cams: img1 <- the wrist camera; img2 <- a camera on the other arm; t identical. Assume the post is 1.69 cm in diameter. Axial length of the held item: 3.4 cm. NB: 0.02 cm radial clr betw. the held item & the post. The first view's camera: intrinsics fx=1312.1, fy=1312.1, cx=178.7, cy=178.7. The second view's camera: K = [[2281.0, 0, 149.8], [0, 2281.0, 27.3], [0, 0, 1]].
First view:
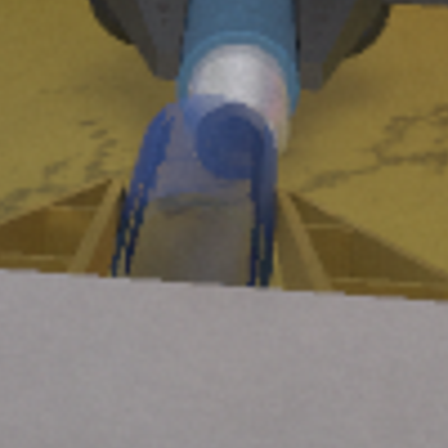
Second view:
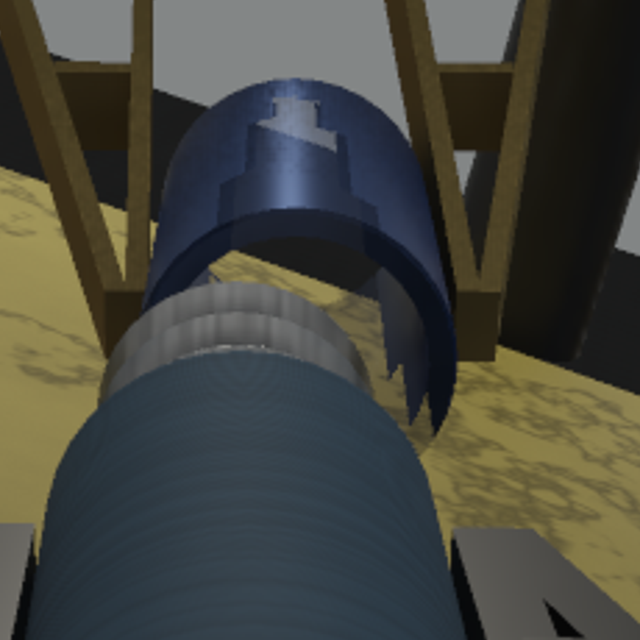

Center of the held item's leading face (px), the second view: x=295, y=363
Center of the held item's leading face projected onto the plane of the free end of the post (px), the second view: x=299, y=392
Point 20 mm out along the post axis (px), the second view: x=230, y=279
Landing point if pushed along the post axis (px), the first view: x=210, y=143
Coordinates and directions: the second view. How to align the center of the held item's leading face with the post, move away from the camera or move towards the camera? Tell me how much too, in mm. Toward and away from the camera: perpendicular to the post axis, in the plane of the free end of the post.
Towards, 1 mm
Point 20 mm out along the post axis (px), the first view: x=234, y=198
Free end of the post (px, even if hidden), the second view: x=234, y=382
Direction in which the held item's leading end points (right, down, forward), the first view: [0.09, -0.42, 0.90]
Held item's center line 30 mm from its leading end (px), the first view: x=193, y=249
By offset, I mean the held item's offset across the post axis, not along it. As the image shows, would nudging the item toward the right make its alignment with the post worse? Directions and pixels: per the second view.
Yes
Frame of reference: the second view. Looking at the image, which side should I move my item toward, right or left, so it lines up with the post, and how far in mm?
Left, 4 mm
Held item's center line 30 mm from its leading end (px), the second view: x=294, y=223
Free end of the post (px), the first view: x=236, y=142
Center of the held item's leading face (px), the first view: x=208, y=157
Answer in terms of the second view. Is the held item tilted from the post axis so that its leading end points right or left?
Left
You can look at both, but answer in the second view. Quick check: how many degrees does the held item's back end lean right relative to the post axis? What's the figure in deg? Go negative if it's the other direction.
2
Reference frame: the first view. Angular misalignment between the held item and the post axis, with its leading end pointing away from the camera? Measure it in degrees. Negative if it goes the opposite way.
0
